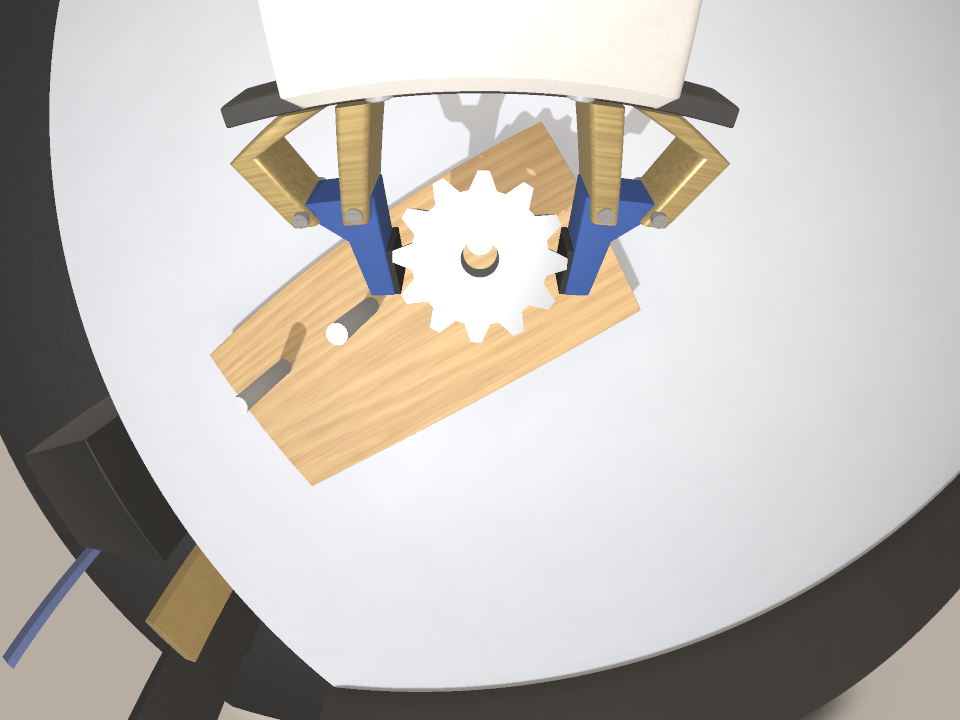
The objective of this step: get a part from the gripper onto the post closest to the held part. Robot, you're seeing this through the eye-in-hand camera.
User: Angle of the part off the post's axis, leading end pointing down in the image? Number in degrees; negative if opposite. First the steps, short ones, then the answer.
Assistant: Leading end at (480, 252)
10 mm back along its center line: (479, 256)
If it were straight, that would be at (480, 255)
The difference has a component of 0.8 px down in the image
At about 3.42 px/mm, that's 0.8 / 3.42 = 0.2 mm
Its tail end leans asin(0.2 / 10) = 1° that way, so its leading end points up in the image
Final answer: -1
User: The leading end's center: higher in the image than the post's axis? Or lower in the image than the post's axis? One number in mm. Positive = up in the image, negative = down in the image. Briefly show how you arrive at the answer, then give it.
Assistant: Leading end at (480, 252), post at (479, 242)
Gap along the axis ≈ 17.1 mm
Pushed straight on, it lands at (480, 248)
Its miss has a component of 6.1 px down in the image
Scale that way ≈ 2.77 px/mm
Offset = 6.1 / 2.77 = 2.2 mm
Final answer: -2.2
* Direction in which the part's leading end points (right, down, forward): [0.00, -0.37, 0.93]
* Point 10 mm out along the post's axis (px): (479, 244)
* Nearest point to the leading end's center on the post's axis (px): (479, 245)
